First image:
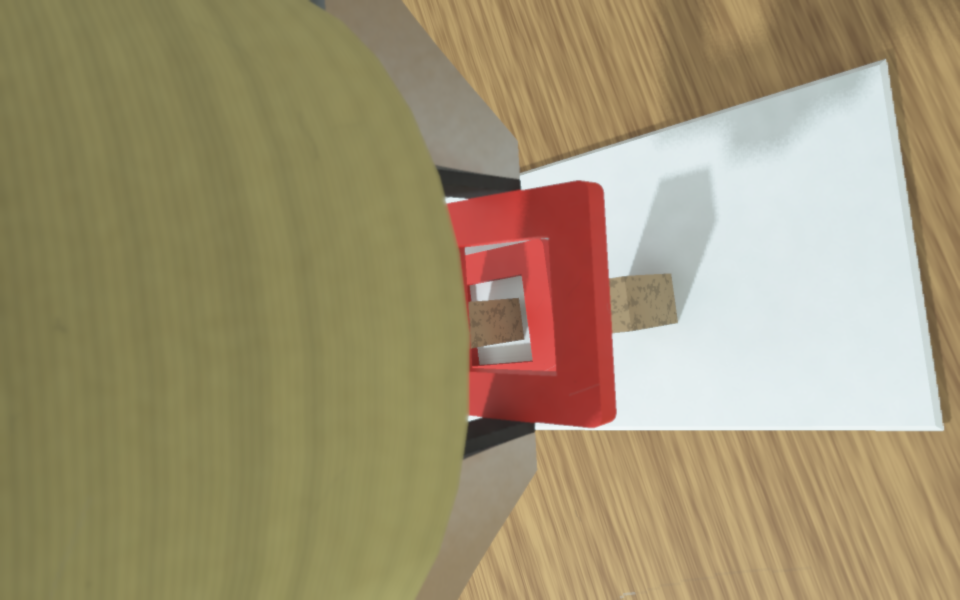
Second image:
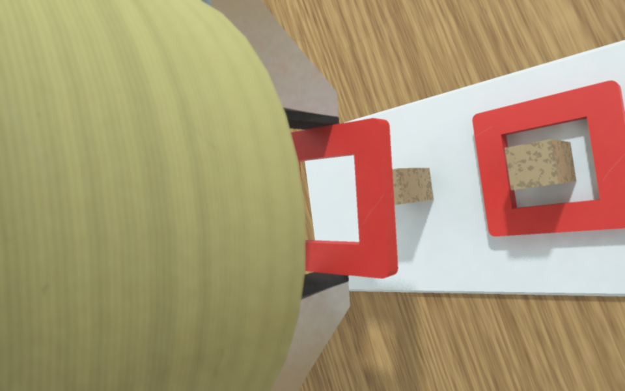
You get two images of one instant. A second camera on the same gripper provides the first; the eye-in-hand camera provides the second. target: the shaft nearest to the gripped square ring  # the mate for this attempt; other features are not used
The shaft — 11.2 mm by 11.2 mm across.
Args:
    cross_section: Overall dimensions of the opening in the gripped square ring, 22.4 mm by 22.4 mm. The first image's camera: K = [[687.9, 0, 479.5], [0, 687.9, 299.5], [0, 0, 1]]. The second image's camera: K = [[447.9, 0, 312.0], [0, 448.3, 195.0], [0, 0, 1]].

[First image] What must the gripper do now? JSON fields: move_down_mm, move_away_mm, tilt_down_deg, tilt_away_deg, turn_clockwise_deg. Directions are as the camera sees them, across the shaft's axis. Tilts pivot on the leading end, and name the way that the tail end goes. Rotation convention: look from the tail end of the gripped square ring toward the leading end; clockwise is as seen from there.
{"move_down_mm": 1.9, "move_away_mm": -0.7, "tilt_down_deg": 0, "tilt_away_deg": 0, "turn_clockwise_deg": -5}
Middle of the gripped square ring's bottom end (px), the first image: [515, 305]
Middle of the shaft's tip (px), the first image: [603, 306]
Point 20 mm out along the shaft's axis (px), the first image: [546, 313]
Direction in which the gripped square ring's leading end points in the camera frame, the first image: [0.66, -0.05, 0.75]
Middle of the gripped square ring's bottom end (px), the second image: [333, 199]
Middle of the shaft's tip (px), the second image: [385, 188]
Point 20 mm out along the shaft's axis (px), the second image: [347, 191]
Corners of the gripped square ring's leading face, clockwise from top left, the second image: [279, 137], [390, 118], [399, 275], [287, 265]
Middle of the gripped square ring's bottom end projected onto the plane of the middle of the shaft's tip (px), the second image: [387, 194]
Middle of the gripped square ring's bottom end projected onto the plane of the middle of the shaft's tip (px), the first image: [599, 297]
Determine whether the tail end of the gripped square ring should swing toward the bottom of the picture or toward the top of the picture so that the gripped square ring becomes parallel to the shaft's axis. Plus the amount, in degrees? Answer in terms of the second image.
0°
